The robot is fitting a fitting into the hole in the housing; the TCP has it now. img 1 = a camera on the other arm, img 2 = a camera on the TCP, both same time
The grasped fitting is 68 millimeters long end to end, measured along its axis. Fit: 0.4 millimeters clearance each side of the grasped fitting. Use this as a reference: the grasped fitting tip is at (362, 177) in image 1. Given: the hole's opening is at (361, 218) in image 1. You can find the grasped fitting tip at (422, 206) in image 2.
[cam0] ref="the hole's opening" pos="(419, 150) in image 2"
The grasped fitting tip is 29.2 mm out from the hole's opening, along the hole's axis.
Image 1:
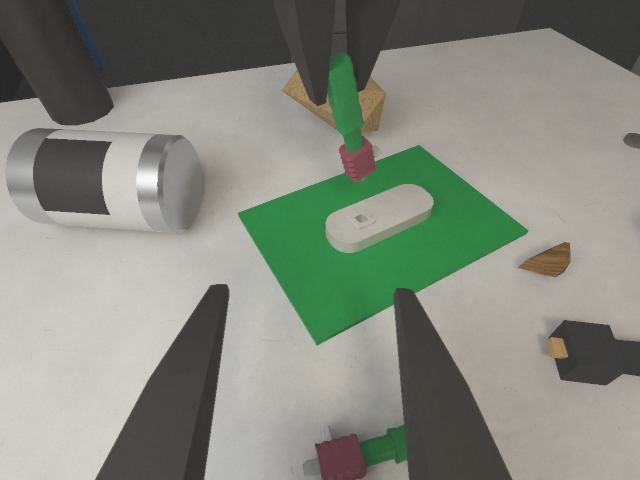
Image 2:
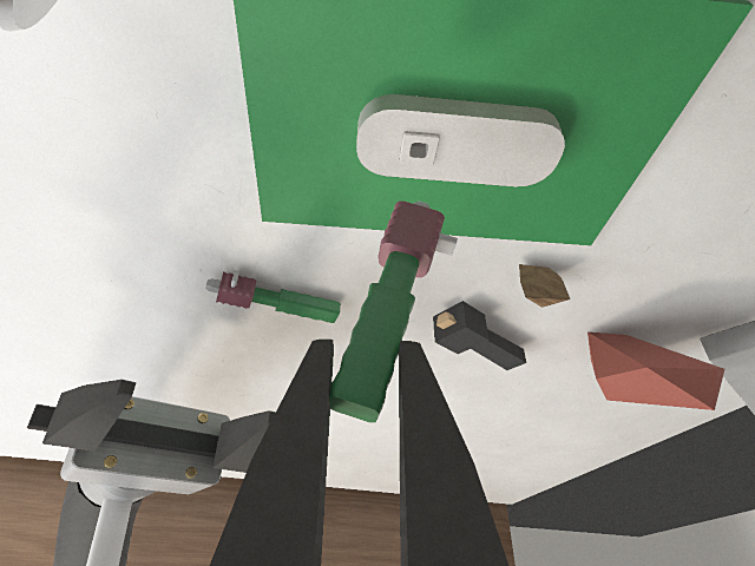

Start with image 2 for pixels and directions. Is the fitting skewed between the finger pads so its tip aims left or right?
Right

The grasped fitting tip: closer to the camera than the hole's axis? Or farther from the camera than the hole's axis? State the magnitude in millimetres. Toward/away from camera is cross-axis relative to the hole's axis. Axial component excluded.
Closer, 2 mm

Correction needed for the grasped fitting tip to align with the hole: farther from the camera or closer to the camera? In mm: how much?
Farther, 2 mm

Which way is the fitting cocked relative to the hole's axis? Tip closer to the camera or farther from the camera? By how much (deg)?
Farther, 3.7 degrees

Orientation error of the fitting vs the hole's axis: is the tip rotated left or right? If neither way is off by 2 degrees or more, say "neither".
Right

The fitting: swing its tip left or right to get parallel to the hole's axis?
Left
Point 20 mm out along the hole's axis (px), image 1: (364, 192)
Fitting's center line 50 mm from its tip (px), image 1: (343, 99)
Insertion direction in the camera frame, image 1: [0.01, 0.66, 0.75]
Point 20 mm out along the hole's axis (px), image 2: (422, 190)
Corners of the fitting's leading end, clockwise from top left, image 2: (417, 200), (428, 203), (426, 211), (415, 208)
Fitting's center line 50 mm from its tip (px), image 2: (375, 342)
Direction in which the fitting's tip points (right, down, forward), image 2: [0.28, -0.75, 0.61]
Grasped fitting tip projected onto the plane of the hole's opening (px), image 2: (418, 145)
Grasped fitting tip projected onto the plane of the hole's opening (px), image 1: (358, 216)
